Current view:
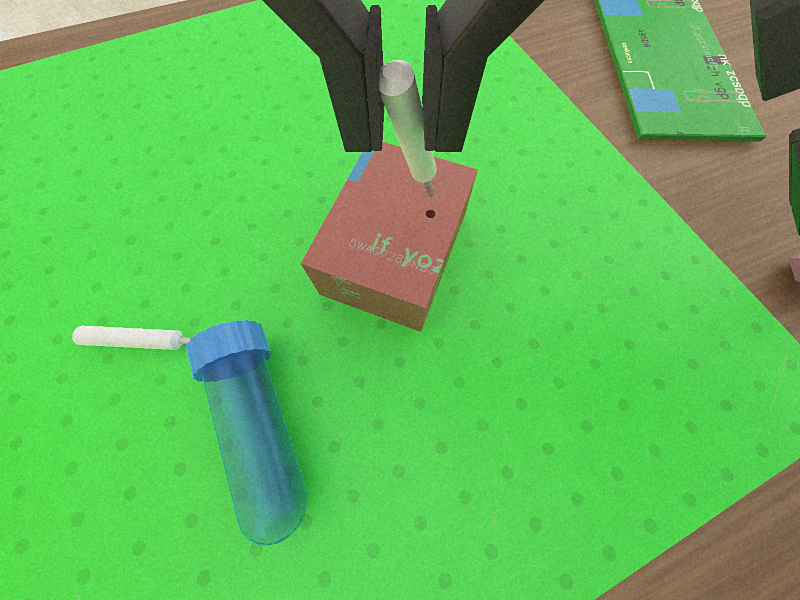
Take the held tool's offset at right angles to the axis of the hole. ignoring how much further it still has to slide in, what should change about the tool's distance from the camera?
make it closer
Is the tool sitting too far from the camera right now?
Yes
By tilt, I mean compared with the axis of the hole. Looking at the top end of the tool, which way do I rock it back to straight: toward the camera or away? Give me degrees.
Away from the camera, 16°
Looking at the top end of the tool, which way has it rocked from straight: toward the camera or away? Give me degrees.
Toward the camera, 16°
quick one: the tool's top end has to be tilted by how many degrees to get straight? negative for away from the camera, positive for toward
-16°
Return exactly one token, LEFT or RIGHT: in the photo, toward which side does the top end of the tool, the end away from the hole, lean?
LEFT
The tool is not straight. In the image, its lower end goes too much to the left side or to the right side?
right
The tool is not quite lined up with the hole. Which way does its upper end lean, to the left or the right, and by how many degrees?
To the left, 10°
